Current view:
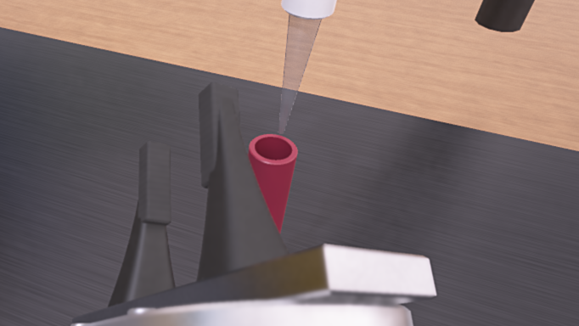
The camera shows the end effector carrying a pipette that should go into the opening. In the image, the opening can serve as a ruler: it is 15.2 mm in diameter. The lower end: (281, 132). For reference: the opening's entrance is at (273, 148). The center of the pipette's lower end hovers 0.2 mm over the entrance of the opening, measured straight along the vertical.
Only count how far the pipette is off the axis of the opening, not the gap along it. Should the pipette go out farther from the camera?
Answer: No
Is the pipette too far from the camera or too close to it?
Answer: Too far from the camera, by 11.1 mm.
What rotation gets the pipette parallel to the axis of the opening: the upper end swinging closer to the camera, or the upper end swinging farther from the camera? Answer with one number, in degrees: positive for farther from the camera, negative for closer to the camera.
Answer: 0
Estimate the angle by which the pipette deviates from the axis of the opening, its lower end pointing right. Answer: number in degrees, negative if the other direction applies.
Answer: -1
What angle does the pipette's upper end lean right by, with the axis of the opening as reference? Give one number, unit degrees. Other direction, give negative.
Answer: 1
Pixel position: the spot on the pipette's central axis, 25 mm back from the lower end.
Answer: (291, 80)
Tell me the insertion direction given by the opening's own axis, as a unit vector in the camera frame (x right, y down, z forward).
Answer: [-0.03, 0.75, 0.67]
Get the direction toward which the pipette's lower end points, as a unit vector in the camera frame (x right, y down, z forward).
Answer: [-0.05, 0.74, 0.67]
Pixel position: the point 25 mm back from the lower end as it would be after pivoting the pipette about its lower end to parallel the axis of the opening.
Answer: (290, 80)
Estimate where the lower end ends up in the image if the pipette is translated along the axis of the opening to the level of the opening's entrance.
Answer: (280, 132)
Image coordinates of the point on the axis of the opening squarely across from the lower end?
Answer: (273, 147)
